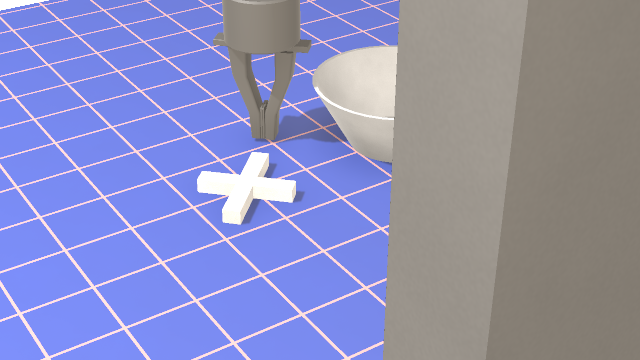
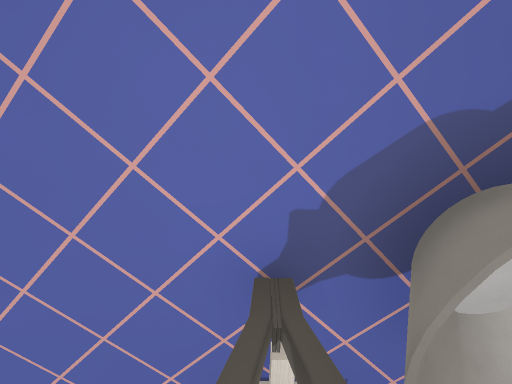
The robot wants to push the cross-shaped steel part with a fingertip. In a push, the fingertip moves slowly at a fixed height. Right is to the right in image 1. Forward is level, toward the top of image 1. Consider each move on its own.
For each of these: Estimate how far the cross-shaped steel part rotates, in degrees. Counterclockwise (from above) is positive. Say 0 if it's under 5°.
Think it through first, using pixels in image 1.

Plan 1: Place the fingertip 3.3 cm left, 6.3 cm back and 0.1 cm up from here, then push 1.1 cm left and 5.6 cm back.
Center of mass: [246, 186]
Path: [225, 167] to [206, 201]
Looking along the push, its line passes 2.8 cm right of the center of mass.
Pushing on the right turns it counterclockwise.
Answer: 47

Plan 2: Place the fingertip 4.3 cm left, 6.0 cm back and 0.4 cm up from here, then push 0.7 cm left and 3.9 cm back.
Center of mass: [246, 186]
Path: [213, 163] to [201, 186]
Looking along the push, its line passes 3.8 cm right of the center of mass.
Pushing on the right turns it counterclockwise.
Answer: 28

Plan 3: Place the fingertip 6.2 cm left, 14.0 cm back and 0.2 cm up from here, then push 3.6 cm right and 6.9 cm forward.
Center of mass: [246, 186]
Path: [182, 214] to [232, 171]
Looking along the push, its line passes 2.4 cm left of the center of mass.
Pushing on the left turns it clockwise.
Answer: -43

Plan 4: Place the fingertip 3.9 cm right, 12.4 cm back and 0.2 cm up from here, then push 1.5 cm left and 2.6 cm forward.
Center of mass: [246, 186]
Path: [305, 204] to [287, 187]
Looking along the push, its line passes 3.0 cm right of the center of mass.
Pushing on the right turns it counterclockwise.
Answer: 24

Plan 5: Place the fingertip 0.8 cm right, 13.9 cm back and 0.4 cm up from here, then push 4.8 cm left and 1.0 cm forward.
Center of mass: [246, 186]
Path: [266, 212] to [209, 205]
Looking along the push, its line passes 3.8 cm left of the center of mass.
Pushing on the left turns it clockwise.
Answer: -40

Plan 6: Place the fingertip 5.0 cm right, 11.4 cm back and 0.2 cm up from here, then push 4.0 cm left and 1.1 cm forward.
Center of mass: [246, 186]
Path: [317, 197] to [270, 190]
The line of the push goes through the center of mass.
That leaves almost no lever to turn it.
Answer: 0

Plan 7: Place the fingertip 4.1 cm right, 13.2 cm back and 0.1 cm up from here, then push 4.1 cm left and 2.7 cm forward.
Center of mass: [246, 186]
Path: [307, 209] to [259, 192]
The line of the push goes through the center of mass.
The fingertip meets that side 68° from head-on, so it slides along it, and the force ends up right of the center of mass.
That turns it counterclockwise.
Answer: 7

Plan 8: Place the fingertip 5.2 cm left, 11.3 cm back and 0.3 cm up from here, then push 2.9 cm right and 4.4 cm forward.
Center of mass: [246, 186]
Path: [197, 196] to [235, 169]
Looking along the push, its line passes 2.5 cm left of the center of mass.
Pushing on the left turns it clockwise.
Answer: -47
